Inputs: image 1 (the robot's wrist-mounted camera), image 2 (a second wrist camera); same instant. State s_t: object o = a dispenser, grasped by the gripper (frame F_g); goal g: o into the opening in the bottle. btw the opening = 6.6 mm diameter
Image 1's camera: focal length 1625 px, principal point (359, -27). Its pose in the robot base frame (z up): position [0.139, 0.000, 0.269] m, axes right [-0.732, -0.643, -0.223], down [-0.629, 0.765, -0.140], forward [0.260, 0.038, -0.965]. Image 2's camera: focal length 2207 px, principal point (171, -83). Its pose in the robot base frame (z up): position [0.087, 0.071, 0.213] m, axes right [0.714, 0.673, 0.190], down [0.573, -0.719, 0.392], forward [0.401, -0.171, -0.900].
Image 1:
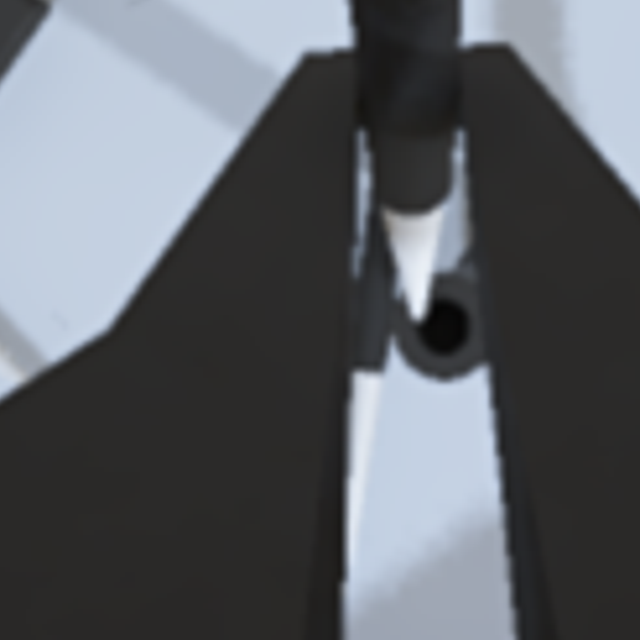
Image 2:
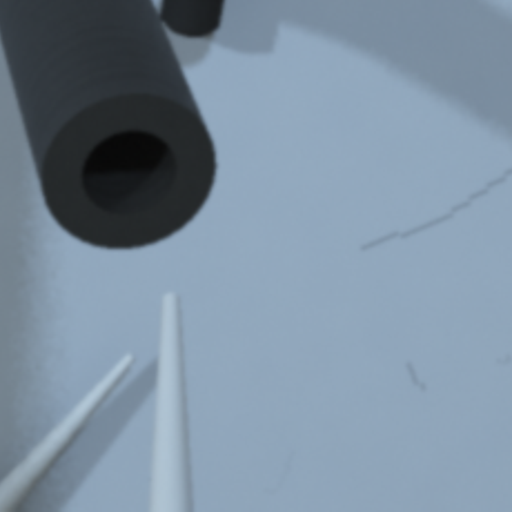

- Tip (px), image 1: (417, 312)
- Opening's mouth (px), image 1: (443, 326)
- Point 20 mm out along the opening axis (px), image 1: (408, 340)
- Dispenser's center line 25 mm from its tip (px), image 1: (415, 255)
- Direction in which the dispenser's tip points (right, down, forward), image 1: [0.04, 0.40, 0.92]
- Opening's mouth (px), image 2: (129, 172)
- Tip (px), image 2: (171, 298)
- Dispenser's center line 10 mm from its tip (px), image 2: (171, 425)
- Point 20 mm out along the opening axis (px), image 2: (187, 339)
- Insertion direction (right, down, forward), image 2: [-0.19, -0.39, 0.90]
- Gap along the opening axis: 12.2 mm
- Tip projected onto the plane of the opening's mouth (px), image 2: (137, 201)
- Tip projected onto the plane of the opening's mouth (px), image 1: (437, 306)
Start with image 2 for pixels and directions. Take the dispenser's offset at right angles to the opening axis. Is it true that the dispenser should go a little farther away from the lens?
No
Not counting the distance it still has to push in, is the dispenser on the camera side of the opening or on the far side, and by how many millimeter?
On the far side, 2.3 mm.
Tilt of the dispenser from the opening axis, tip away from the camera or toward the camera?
Toward
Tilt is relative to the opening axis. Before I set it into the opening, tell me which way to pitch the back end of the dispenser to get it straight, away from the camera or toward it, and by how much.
Toward the camera by 12°
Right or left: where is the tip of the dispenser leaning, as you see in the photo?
right
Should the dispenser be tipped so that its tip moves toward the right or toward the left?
Its tip should move toward the left.
